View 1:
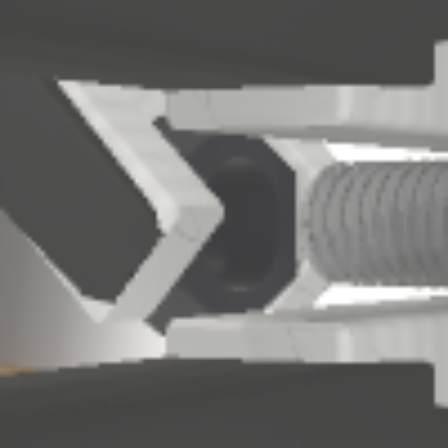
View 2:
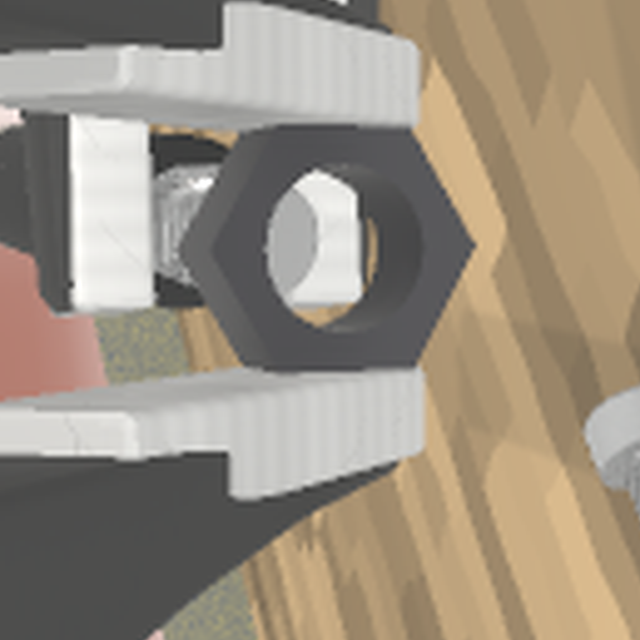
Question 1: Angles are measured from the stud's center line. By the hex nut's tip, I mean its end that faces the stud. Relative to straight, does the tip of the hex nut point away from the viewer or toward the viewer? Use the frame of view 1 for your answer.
away
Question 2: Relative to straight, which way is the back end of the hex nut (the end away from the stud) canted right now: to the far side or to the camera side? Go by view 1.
Camera side
